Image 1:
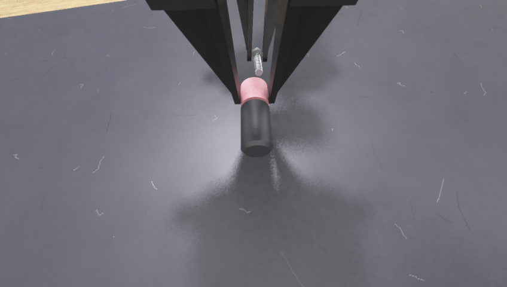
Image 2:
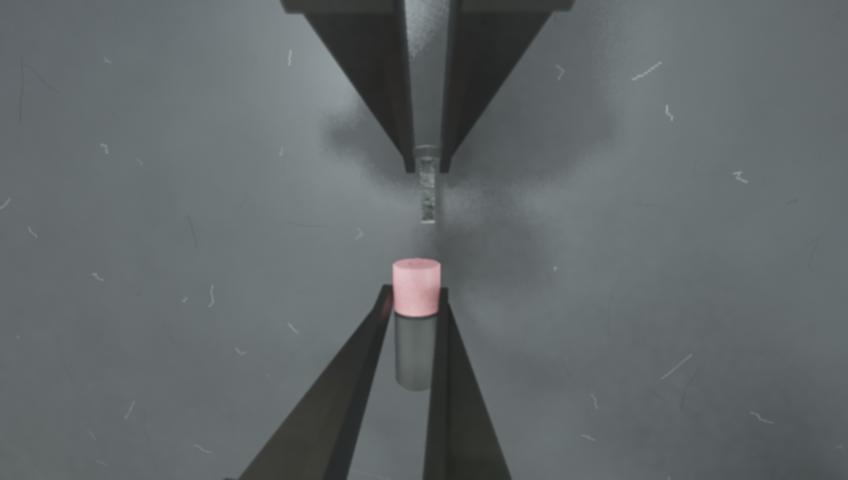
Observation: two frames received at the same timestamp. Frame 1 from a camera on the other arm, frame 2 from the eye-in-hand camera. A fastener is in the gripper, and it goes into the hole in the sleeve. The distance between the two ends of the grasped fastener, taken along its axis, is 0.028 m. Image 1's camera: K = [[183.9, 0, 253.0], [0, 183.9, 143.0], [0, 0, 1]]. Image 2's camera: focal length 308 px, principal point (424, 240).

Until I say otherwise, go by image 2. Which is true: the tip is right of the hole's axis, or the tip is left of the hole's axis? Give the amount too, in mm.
Right, 4.4 mm

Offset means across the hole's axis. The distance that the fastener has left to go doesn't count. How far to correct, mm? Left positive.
4.4 mm

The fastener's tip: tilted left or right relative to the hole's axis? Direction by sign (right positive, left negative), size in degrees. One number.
0

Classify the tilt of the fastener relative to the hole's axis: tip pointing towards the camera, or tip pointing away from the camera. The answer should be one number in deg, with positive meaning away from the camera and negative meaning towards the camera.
-7

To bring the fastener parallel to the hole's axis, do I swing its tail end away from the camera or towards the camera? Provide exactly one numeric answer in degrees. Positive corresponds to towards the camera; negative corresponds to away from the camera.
7

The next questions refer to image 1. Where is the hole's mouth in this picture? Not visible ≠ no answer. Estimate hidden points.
(253, 87)

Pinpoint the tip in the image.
(258, 72)

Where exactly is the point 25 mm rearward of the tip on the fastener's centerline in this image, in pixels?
(256, 55)

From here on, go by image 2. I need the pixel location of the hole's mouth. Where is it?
(416, 263)

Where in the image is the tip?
(427, 222)

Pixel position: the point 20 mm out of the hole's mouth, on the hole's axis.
(416, 212)

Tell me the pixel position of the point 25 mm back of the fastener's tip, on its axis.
(427, 156)

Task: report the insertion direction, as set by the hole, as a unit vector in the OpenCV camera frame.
[0.00, 0.99, 0.17]

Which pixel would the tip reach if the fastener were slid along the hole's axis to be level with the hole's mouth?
(427, 263)

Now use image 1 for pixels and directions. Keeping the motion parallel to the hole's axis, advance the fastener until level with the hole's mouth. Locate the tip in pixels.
(260, 88)
